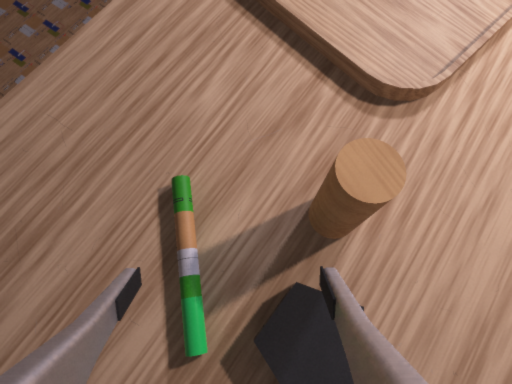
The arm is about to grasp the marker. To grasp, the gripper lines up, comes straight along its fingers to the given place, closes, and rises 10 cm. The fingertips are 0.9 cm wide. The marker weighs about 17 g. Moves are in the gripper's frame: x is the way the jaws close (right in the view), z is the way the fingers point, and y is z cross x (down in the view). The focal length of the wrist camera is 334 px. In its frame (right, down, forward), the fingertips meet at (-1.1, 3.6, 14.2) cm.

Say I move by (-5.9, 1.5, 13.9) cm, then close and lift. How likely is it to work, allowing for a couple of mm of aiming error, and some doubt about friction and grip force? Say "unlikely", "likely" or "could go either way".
could go either way
